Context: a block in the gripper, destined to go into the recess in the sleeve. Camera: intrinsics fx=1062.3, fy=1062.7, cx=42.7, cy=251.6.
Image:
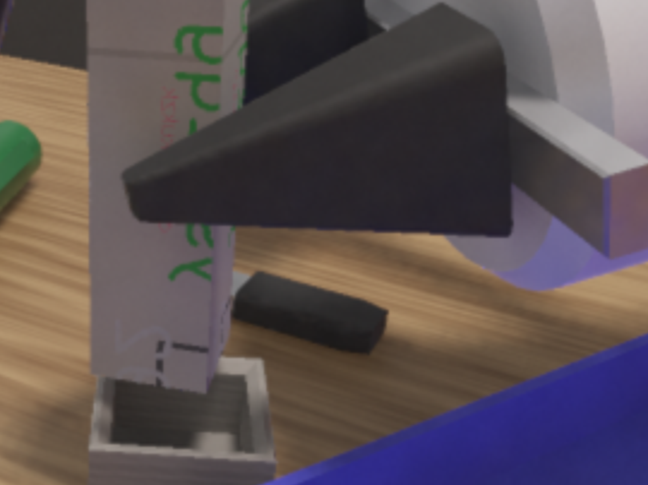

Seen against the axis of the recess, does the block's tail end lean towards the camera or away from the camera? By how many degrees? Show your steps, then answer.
If it were straight, the block would be seen about 58° from end-on
It's seen about 59° from end-on
Its tail end leans 59 - 58 = 1° away from the camera, so its tip points towards the camera
=> Away, 1°
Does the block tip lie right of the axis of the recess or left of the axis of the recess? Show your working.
Tip at (161, 354), recess at (181, 400)
Gap along the axis ≈ 5.8 mm
Pushed straight in, it lands at (160, 381)
Its miss has a component of 22.5 px left
Scale that way ≈ 5.57 px/mm
Offset = 22.5 / 5.57 = 4.0 mm
=> Left
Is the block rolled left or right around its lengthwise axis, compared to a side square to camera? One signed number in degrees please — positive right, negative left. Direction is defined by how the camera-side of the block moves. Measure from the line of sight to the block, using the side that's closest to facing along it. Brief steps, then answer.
Across its tip, its midline runs from (107, 346) to (218, 363)
Square to the camera, that would run from (104, 352) to (219, 356)
So it's rolled about 13° left
=> -13
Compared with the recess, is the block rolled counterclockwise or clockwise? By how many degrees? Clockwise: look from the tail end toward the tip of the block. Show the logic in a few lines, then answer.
Across its tip, its midline runs from (107, 346) to (218, 363)
Matched to the recess, that would run from (104, 353) to (219, 356)
So it's rolled about 14° clockwise
=> Clockwise, 14°
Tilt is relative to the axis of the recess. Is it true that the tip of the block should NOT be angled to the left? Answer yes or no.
no
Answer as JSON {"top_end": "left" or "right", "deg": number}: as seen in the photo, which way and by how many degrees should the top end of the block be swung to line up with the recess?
{"top_end": "right", "deg": 2}
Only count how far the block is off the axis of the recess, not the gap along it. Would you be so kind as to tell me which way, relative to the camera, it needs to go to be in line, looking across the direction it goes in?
Toward the camera
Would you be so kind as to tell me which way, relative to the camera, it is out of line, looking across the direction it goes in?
Away from the camera
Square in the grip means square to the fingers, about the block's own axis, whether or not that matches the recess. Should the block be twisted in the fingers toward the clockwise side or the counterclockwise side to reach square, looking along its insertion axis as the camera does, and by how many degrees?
the counterclockwise side, 27 degrees
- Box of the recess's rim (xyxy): [109, 358, 255, 447]
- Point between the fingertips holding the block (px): (108, 155)
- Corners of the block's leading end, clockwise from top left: (122, 319), (229, 335), (206, 394), (90, 375)
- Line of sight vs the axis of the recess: 55°
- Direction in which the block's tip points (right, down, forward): [0.03, 0.90, 0.44]
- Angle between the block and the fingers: 77°
